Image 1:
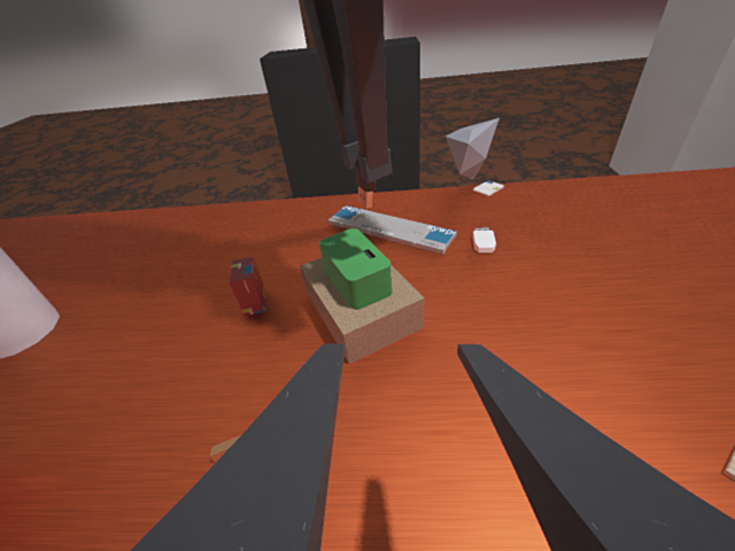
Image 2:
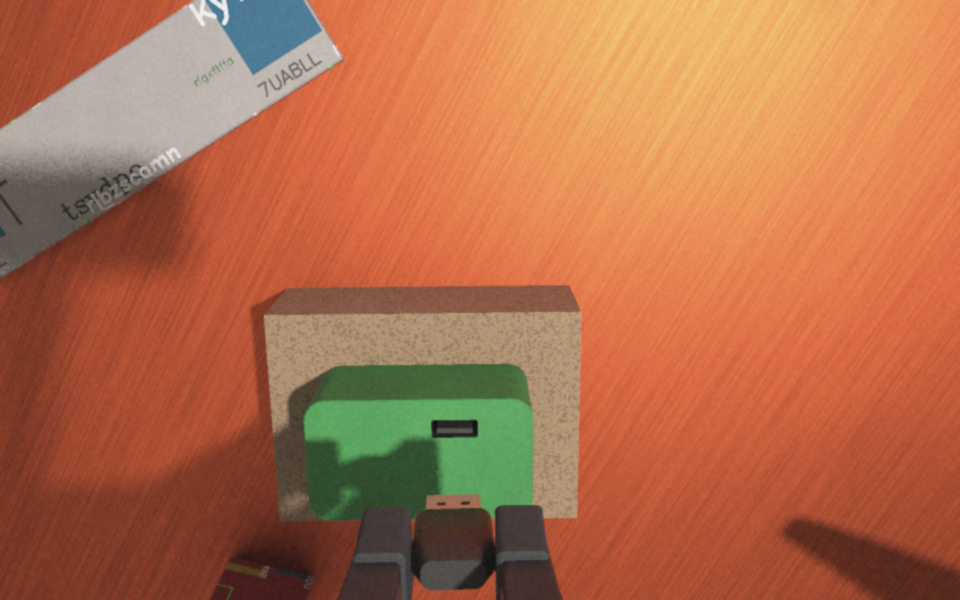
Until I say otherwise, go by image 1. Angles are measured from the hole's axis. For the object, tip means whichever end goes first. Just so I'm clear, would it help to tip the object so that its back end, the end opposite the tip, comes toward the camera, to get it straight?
Yes

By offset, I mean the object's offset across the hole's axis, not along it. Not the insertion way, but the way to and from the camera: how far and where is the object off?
1 mm too close to the camera

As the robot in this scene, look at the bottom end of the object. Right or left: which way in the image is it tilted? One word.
left

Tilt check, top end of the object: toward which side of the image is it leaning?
Right

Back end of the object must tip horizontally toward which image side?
Left
